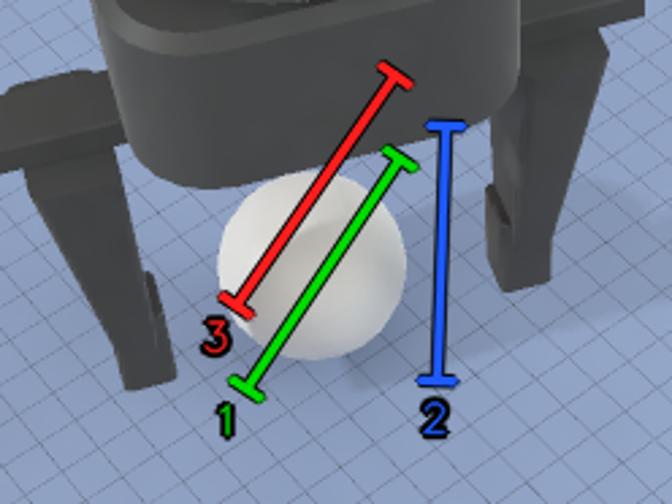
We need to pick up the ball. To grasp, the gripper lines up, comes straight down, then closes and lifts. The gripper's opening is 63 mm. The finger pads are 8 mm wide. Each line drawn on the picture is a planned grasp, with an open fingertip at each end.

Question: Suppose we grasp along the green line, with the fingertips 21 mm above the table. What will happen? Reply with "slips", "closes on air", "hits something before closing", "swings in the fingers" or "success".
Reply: success
